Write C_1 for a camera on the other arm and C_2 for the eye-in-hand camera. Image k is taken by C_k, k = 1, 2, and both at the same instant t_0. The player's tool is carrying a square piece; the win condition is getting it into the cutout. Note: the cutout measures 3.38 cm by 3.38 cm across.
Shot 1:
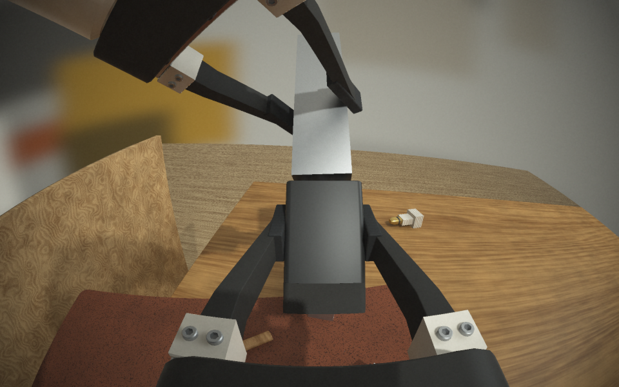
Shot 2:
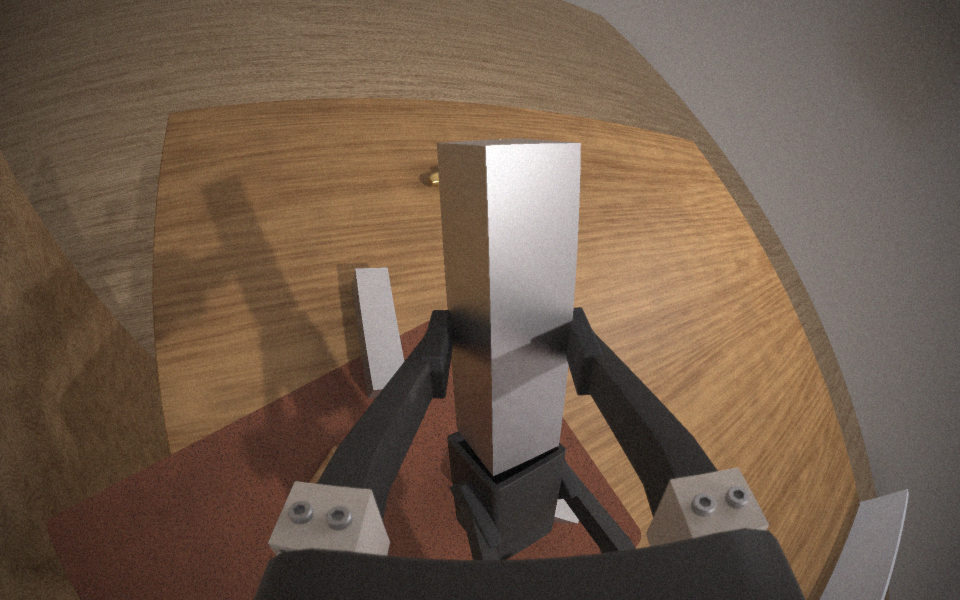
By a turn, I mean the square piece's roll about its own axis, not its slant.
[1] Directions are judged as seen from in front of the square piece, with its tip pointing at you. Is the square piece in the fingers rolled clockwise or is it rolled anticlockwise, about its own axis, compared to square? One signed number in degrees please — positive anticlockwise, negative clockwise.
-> -30
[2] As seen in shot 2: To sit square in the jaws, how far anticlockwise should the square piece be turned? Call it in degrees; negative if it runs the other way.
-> -30
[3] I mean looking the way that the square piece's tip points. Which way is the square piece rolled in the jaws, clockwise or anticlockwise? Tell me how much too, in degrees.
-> Anticlockwise, 30°
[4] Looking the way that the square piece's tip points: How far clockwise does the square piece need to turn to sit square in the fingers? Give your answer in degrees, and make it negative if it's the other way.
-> +30
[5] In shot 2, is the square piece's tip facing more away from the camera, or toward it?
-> Away
